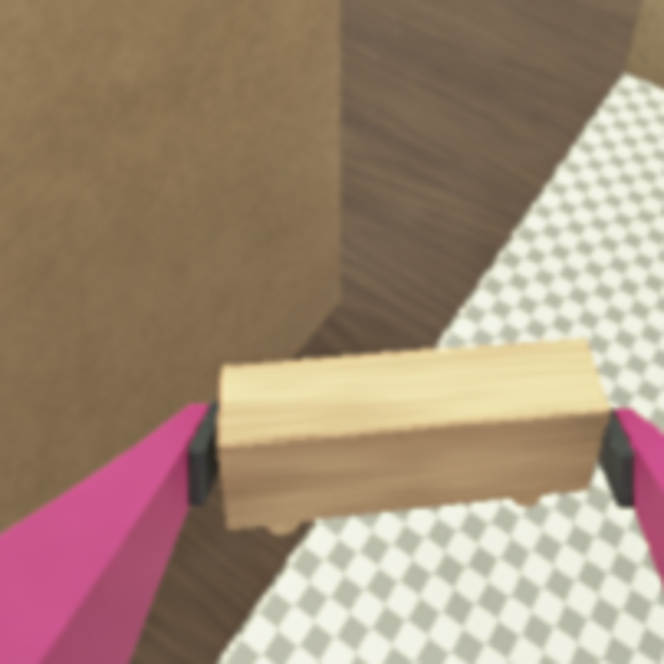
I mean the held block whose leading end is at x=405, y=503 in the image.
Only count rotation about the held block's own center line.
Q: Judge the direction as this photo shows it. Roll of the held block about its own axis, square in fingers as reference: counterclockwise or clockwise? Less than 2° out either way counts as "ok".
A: counterclockwise
